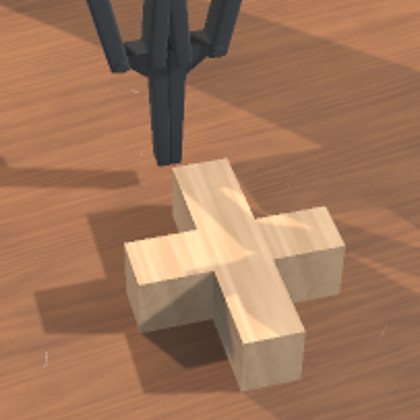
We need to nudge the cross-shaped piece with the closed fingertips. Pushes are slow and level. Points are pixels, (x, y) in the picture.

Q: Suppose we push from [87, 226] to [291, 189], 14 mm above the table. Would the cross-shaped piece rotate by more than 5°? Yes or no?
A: Yes

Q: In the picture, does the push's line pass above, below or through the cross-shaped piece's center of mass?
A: Above it

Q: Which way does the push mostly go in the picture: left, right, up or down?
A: right
